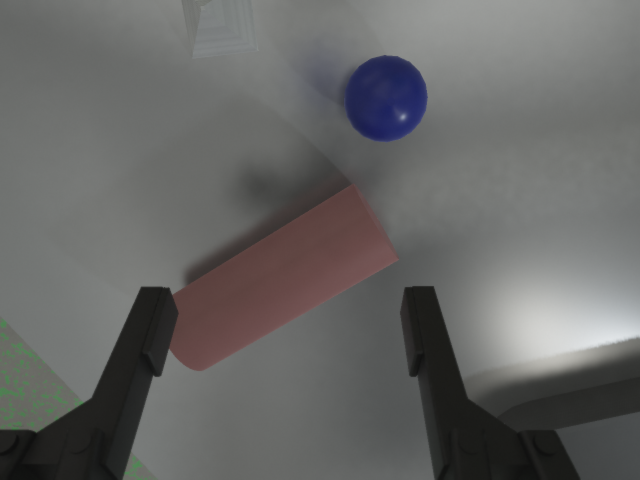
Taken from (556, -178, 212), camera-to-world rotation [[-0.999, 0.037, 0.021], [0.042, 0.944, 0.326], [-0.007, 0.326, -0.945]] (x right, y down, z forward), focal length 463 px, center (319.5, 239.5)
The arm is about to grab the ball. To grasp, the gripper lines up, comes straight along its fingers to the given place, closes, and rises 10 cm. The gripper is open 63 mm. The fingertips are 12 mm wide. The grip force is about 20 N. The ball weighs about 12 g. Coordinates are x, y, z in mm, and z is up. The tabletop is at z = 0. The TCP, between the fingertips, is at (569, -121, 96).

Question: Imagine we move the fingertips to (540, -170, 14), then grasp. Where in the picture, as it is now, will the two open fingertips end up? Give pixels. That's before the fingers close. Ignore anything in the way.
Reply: (288, 97) and (442, 97)

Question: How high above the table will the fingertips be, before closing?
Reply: 14 mm

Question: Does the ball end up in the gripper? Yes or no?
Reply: Yes

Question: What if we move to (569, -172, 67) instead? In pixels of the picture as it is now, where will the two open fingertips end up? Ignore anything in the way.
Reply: (179, 103) and (389, 102)

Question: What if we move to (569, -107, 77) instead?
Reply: (198, 311) and (391, 310)

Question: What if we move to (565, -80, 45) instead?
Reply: (235, 334) and (389, 334)
